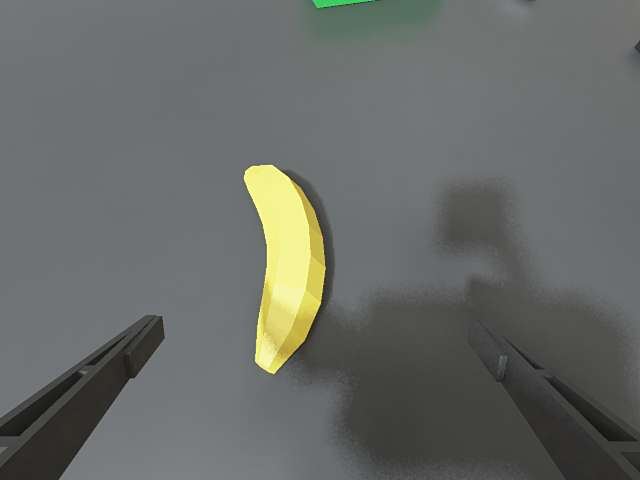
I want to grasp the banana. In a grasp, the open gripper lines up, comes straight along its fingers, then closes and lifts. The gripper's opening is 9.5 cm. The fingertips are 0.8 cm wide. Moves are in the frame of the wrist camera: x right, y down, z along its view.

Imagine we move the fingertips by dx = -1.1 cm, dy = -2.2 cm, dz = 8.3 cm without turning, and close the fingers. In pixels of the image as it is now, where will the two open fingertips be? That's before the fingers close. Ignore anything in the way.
(210, 250) and (386, 252)

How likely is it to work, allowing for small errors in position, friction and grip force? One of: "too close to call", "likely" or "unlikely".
likely

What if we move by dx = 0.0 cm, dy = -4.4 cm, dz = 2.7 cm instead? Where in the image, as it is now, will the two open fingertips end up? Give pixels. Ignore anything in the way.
(194, 197) and (439, 200)

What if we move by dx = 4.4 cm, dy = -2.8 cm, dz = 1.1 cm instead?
(306, 236) and (584, 239)

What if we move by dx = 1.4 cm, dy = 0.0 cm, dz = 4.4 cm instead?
(239, 302) and (459, 304)

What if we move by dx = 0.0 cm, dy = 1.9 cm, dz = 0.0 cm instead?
(164, 387) and (468, 389)

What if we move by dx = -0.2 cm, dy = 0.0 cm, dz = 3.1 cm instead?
(193, 307) and (431, 310)

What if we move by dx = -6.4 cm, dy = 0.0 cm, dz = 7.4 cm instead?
(101, 292) and (286, 294)

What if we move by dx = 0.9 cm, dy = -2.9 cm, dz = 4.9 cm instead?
(232, 234) and (444, 237)

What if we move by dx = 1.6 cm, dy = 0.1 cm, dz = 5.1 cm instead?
(248, 301) and (457, 304)
